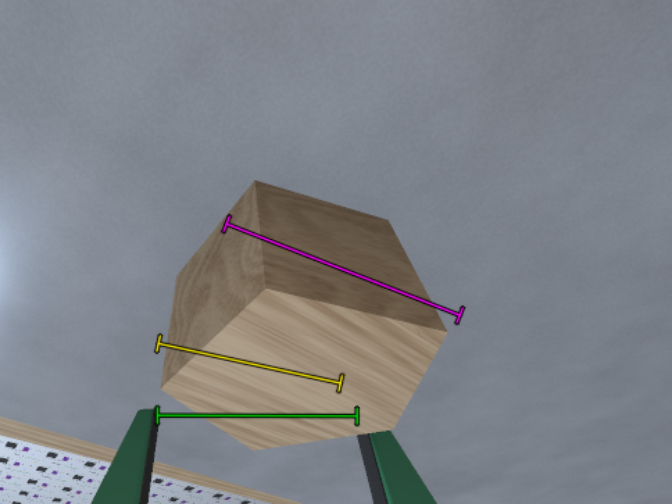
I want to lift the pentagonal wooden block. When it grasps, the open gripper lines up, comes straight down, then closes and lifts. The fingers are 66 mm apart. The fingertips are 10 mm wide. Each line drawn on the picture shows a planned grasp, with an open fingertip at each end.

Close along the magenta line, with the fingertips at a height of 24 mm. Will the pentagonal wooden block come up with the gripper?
Yes.
